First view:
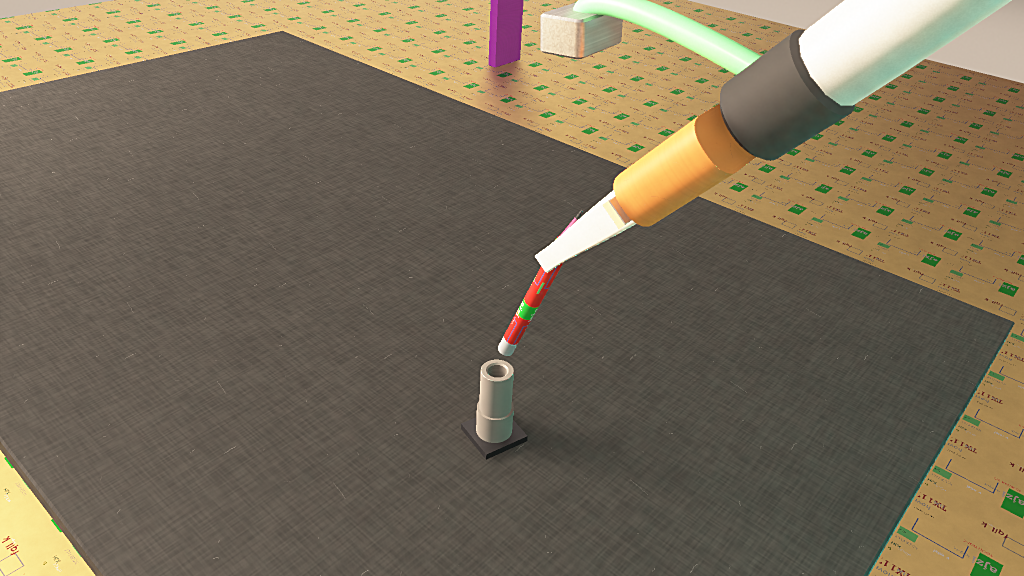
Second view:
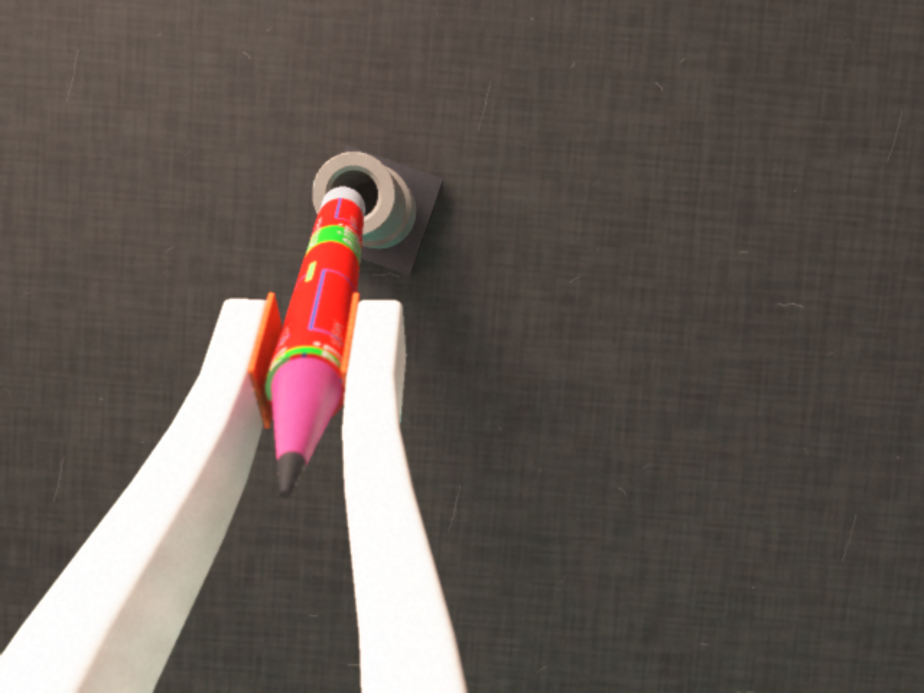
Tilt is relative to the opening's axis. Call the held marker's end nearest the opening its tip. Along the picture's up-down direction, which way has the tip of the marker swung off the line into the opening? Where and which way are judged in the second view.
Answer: Upward
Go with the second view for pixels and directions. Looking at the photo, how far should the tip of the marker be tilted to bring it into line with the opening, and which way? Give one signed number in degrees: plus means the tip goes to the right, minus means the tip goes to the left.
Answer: 6°
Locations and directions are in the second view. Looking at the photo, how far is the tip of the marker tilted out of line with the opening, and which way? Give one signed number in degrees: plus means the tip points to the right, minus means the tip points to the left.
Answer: -6°
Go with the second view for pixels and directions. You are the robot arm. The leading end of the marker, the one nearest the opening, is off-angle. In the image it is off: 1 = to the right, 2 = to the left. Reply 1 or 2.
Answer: 2
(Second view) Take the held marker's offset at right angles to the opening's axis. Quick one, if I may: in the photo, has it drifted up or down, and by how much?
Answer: Down, 6.1 mm
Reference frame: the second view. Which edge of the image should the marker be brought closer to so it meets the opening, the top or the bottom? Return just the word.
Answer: top
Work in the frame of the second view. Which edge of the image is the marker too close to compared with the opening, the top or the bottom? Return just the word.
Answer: bottom
